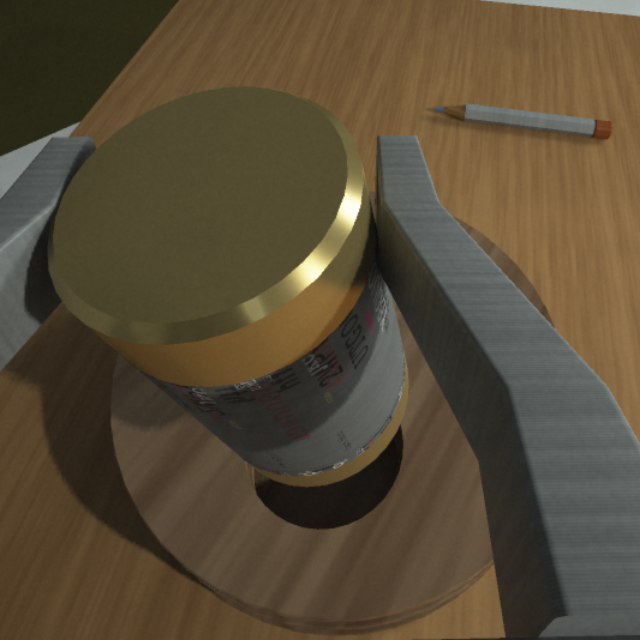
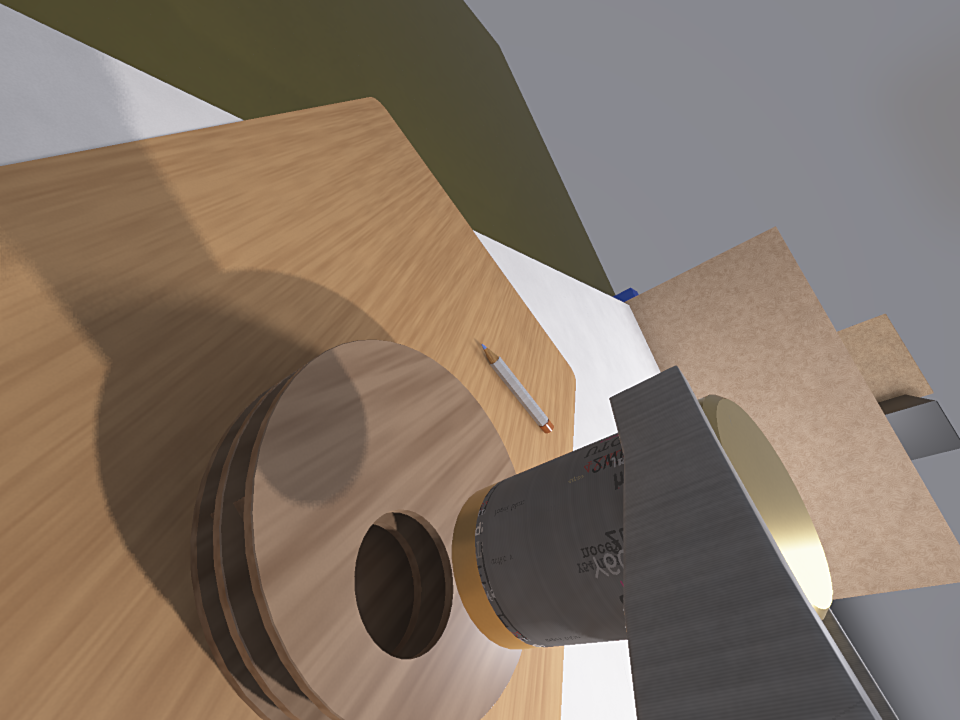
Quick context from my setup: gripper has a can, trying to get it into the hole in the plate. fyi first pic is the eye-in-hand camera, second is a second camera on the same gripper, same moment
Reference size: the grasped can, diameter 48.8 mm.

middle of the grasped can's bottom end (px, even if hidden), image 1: (316, 387)
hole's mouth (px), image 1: (324, 441)
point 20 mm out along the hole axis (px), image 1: (321, 416)
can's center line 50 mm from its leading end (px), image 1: (263, 295)
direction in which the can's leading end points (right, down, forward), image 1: [0.15, 0.61, 0.78]
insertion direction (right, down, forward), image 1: [-0.01, 0.67, 0.74]
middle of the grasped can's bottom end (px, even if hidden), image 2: (505, 562)
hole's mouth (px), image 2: (408, 578)
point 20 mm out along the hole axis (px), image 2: (448, 568)
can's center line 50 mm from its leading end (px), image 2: (638, 527)
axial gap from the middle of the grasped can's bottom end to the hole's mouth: 45 mm
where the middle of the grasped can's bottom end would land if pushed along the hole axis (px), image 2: (407, 585)
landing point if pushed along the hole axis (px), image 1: (324, 449)
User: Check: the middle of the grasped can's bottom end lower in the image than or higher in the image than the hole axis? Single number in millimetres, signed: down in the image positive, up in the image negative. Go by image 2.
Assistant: 2
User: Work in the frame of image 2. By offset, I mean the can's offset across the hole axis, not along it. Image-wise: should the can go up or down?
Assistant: Up
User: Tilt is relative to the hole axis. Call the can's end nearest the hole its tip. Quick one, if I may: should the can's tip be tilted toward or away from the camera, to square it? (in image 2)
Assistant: Toward
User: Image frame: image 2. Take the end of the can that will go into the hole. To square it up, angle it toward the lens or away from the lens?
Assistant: Toward the lens
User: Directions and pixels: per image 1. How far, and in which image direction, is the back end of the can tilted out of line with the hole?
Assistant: 9° to the left
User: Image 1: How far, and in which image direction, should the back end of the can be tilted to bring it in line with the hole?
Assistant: 9° to the right
